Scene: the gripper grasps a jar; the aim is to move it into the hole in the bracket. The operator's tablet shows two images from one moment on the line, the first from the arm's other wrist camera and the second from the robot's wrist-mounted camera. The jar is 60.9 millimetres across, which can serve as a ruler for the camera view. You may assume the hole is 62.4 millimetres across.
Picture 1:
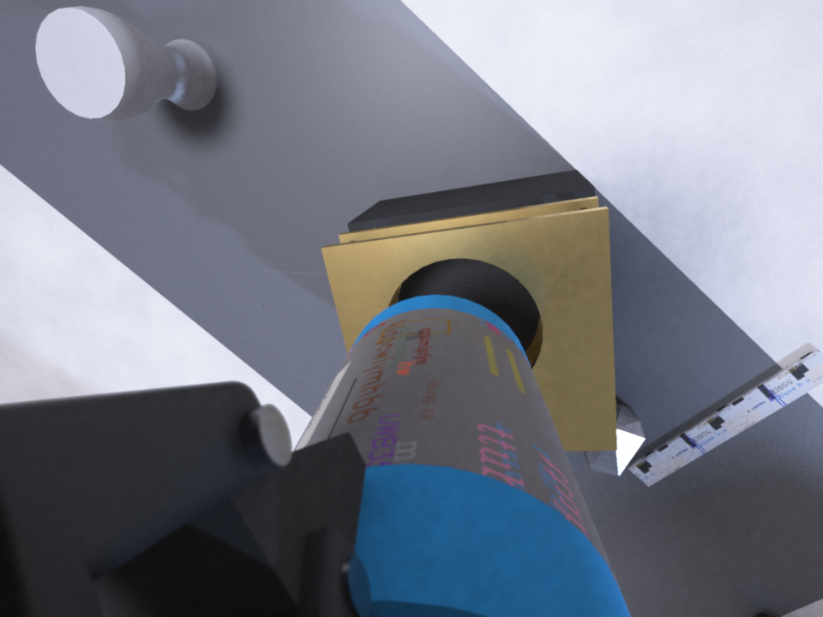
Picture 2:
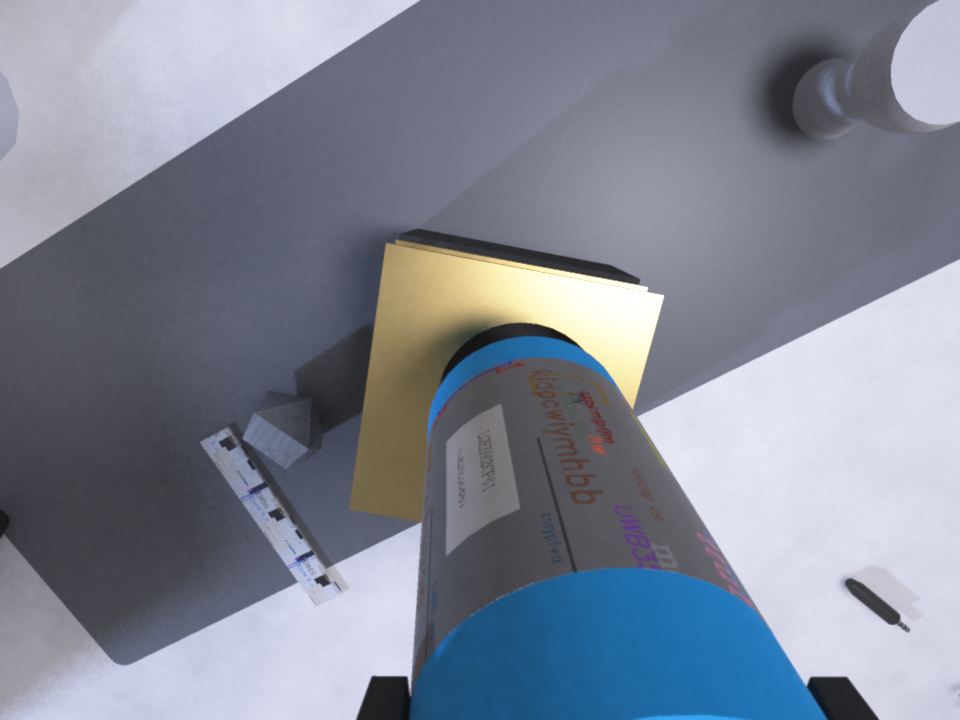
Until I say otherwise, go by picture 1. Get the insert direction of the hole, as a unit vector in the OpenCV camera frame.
[0.19, -0.38, 0.91]
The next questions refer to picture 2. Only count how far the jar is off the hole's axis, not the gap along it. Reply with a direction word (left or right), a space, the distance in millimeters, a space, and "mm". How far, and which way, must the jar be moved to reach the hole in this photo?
left 0.8 mm
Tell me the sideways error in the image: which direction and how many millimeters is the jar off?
Right, 0.8 mm
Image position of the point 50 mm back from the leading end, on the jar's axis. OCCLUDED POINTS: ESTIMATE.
(552,531)
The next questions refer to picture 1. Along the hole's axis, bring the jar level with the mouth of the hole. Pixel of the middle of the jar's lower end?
(449,337)
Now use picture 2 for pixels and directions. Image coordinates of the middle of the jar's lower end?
(525,424)
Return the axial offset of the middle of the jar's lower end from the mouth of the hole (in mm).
33.9 mm
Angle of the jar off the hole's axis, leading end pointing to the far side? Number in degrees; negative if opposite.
-9
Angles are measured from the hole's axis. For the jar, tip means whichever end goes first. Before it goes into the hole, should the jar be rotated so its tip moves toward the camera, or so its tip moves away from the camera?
It should be rotated so its tip moves away from the camera.
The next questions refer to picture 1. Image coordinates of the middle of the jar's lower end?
(437,381)
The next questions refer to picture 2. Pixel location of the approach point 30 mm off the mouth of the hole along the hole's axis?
(524,435)
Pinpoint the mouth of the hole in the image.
(519,404)
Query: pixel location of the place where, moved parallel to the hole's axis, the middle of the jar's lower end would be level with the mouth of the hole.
(520,390)
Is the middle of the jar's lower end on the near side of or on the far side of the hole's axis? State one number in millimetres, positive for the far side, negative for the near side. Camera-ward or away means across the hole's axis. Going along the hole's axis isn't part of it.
-5.2
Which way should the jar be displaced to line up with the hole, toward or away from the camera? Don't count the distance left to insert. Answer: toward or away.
away
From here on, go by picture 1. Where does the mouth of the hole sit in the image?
(461,334)
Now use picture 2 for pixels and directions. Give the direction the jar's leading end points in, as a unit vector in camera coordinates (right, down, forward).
[-0.05, -0.39, 0.92]
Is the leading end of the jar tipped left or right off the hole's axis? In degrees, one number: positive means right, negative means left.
-3
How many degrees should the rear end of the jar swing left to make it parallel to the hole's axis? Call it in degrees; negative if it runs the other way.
3
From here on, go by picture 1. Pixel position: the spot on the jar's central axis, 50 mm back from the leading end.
(430,468)
